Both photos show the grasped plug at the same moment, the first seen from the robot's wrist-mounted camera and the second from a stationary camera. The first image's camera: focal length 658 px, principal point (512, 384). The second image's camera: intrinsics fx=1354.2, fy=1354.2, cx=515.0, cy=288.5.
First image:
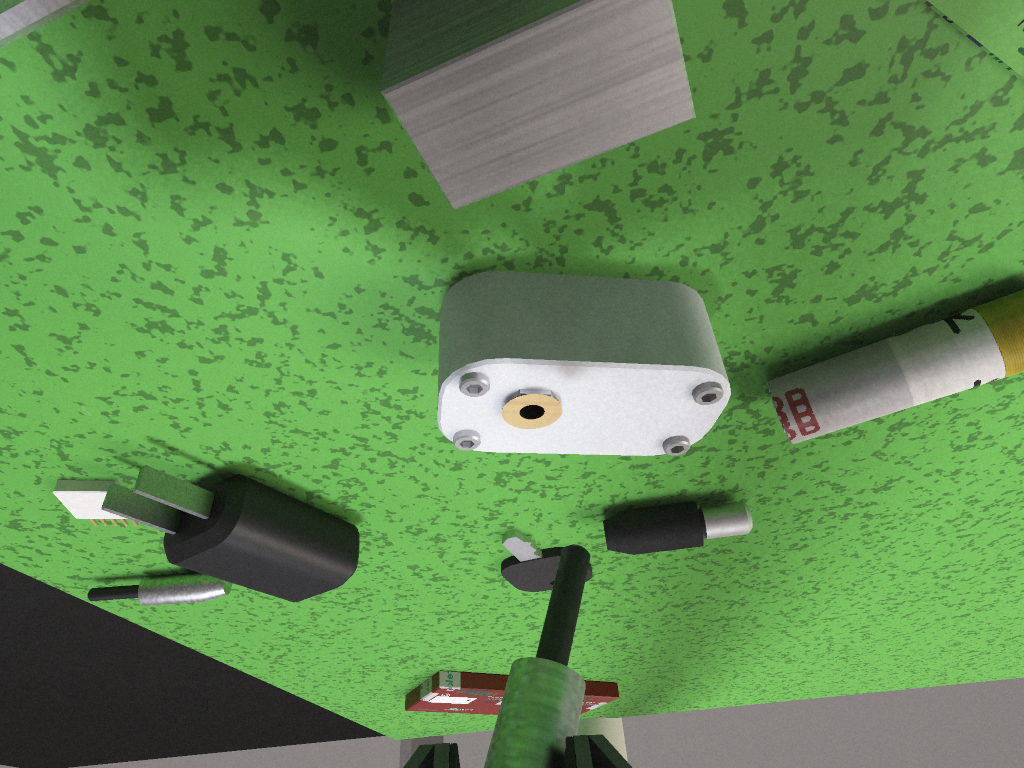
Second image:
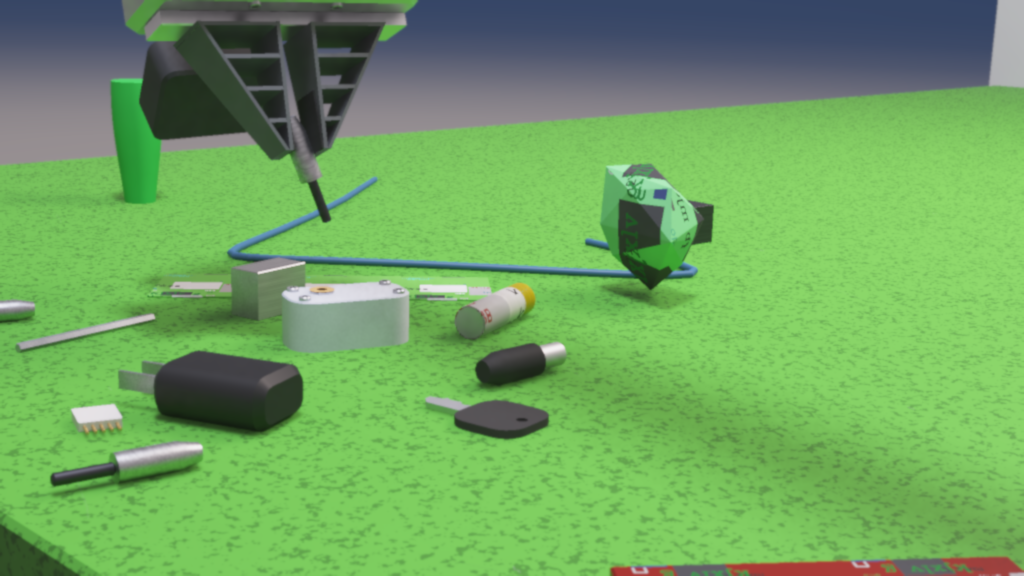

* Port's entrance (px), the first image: (532, 412)
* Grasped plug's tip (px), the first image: (576, 550)
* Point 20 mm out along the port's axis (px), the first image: (541, 521)
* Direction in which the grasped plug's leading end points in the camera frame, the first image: [0.26, -0.67, 0.70]
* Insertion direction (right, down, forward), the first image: [-0.05, -0.79, 0.61]
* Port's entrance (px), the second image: (321, 289)
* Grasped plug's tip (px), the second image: (327, 221)
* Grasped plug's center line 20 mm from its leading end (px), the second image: (309, 175)
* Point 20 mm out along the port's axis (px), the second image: (321, 240)
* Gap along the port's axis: 26.5 mm
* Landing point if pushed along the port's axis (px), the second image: (327, 286)
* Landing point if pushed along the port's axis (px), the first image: (559, 397)
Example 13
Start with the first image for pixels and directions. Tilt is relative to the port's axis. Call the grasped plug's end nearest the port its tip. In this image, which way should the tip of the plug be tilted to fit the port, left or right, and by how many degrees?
Left, 17 degrees
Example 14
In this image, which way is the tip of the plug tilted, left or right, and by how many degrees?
Right, 17 degrees
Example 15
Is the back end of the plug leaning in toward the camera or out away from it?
toward
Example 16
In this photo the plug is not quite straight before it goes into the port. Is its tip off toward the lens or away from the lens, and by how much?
Away from the lens, 11°
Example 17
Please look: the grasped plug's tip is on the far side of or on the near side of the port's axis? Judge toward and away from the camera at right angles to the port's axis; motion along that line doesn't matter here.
Near side
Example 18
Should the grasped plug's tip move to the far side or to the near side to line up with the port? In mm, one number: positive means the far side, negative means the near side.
3.5
